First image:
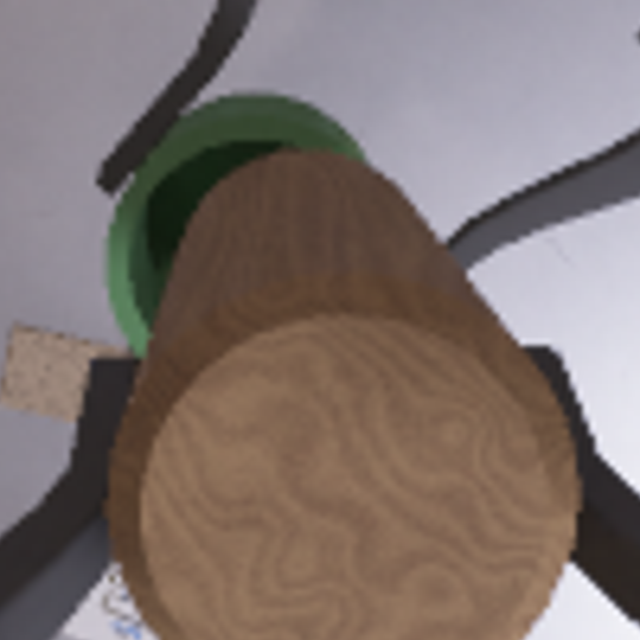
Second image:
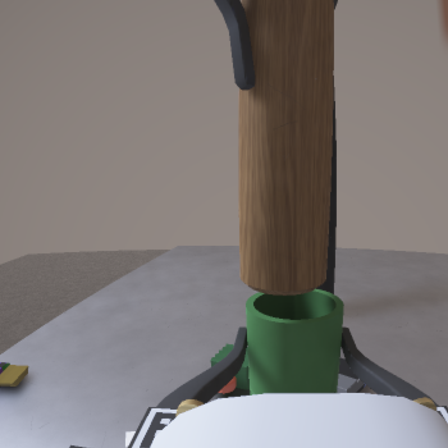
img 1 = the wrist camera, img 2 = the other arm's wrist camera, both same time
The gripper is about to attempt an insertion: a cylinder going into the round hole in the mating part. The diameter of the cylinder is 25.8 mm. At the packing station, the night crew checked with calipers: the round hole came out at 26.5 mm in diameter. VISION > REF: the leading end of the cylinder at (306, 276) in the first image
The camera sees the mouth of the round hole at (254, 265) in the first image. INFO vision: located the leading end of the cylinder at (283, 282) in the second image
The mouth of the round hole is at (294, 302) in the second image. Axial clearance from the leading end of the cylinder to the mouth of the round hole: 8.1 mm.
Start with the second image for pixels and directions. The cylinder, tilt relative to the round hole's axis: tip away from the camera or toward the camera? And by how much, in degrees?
1° away

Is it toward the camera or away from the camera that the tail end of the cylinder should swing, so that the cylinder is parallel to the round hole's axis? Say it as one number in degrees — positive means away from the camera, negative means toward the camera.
+1

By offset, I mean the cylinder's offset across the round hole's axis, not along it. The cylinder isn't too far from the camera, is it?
No, it isn't.

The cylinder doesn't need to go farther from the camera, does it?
Yes, it does.

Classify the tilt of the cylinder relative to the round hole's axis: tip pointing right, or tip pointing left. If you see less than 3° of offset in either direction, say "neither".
neither
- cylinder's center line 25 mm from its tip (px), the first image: (313, 319)
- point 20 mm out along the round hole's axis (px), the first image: (253, 301)
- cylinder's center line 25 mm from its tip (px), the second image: (284, 199)
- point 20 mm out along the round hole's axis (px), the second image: (295, 241)
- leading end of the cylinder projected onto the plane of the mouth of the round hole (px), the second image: (283, 307)
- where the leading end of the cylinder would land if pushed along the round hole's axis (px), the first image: (304, 262)
